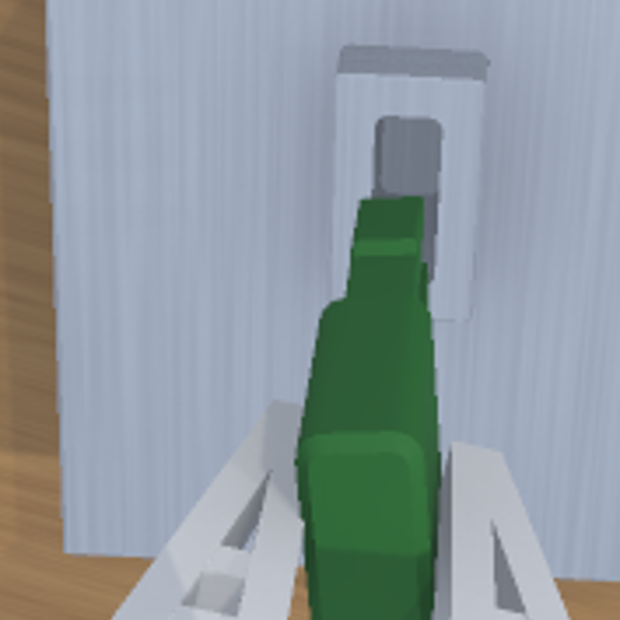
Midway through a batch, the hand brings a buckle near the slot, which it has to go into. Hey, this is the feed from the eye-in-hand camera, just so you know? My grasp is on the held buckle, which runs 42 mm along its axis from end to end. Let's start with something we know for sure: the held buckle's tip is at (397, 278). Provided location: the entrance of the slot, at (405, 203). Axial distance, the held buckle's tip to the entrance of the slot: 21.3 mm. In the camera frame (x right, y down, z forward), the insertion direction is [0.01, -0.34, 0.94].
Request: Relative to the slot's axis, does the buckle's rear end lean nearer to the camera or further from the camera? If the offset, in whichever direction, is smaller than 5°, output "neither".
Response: neither
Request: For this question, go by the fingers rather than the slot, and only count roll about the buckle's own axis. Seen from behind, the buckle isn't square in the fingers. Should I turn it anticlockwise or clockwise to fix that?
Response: clockwise
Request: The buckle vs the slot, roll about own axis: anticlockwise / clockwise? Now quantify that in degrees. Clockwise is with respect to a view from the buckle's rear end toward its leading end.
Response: Anticlockwise, 5.9°
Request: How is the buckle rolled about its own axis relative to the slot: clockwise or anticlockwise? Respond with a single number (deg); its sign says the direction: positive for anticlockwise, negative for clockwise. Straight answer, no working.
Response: +5.9
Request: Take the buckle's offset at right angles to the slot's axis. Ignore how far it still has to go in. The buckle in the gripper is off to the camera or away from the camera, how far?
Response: To the camera, 3.0 mm.
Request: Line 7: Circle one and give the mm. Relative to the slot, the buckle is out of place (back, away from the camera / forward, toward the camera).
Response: Forward, toward the camera, 3.0 mm
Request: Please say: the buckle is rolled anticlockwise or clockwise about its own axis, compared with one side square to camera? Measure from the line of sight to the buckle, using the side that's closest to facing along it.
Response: Anticlockwise
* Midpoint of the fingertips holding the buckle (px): (382, 449)
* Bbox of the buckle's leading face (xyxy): [359, 196, 433, 358]
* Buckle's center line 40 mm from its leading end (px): (369, 559)
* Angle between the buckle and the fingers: 6.3°
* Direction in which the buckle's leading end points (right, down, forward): [0.01, -0.34, 0.94]
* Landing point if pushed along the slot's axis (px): (406, 178)
